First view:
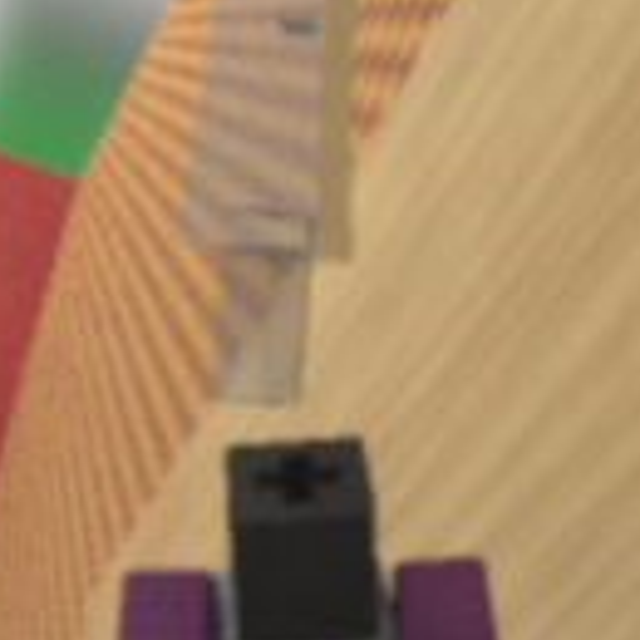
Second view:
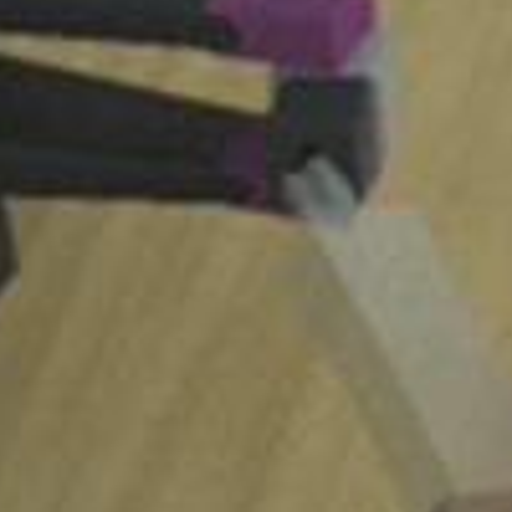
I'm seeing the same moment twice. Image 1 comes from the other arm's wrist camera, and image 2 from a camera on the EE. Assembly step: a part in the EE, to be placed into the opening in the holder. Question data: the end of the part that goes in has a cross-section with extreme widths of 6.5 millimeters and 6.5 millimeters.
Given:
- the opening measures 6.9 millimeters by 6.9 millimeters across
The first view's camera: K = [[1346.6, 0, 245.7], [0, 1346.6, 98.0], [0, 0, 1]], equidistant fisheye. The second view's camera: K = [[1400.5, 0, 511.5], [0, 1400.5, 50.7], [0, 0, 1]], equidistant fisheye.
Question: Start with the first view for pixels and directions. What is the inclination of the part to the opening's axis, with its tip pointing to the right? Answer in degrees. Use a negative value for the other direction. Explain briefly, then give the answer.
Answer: Tip at [254, 403]
20 mm back along its center line: [276, 140]
If it were straight, that would be at [238, 152]
The difference has a component of 38.7 px to the right
At about 13.74 px/mm, that's 38.7 / 13.74 = 2.8 mm
Its tail end leans asin(2.8 / 20) = 8° that way, so its tip points to the left
=> -8
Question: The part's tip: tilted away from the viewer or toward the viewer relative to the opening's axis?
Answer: Toward
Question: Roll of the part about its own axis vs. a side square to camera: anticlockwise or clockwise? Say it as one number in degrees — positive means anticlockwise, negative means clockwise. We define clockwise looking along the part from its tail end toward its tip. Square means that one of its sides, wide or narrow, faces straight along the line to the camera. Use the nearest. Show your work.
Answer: Across its tip, its midline runs from [213, 399] to [297, 406]
Square to the camera, that would run from [211, 399] to [298, 406]
So it's rolled about 16° clockwise
=> -16
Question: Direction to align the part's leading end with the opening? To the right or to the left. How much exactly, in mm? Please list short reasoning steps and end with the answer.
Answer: Tip at [254, 403], opening at [297, 477]
Gap along the axis ≈ 6.2 mm
Pushed straight in, it lands at [259, 471]
Its miss has a component of 38.0 px to the left
Scale that way ≈ 13.08 px/mm
Offset = 38.0 / 13.08 = 2.9 mm
=> 2.9 mm right
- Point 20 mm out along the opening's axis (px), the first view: [285, 239]
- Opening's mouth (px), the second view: [310, 173]
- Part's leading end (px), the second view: [310, 181]
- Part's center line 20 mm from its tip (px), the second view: [378, 303]
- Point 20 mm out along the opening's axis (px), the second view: [278, 278]
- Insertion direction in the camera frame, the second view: [0.04, -0.46, 0.89]
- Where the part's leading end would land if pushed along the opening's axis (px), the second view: [319, 151]
